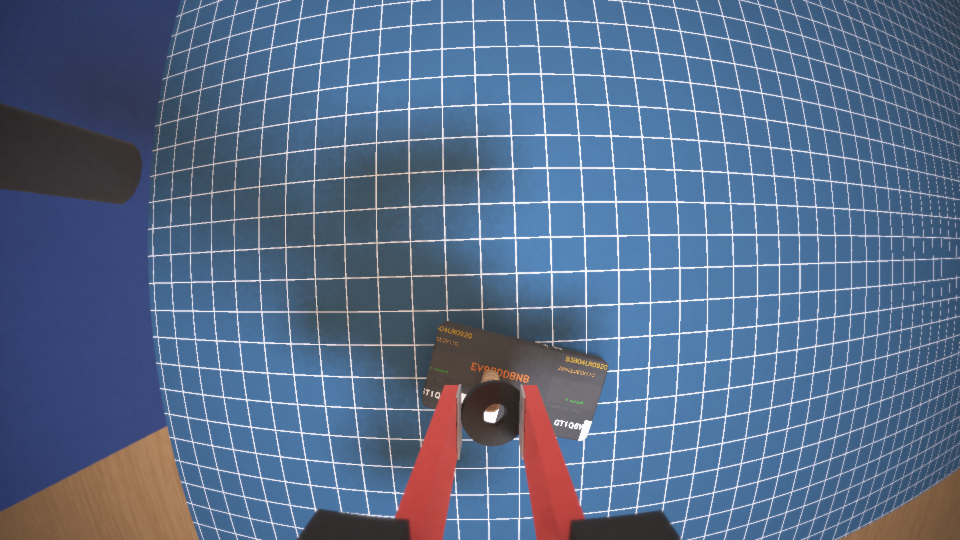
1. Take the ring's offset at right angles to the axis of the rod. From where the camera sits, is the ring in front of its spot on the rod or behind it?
behind
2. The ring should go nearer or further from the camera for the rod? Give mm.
Nearer, 0.8 mm.
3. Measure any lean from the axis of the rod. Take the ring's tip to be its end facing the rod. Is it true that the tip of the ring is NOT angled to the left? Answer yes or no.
no
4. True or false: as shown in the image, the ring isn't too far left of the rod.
True
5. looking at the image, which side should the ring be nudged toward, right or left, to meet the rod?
left
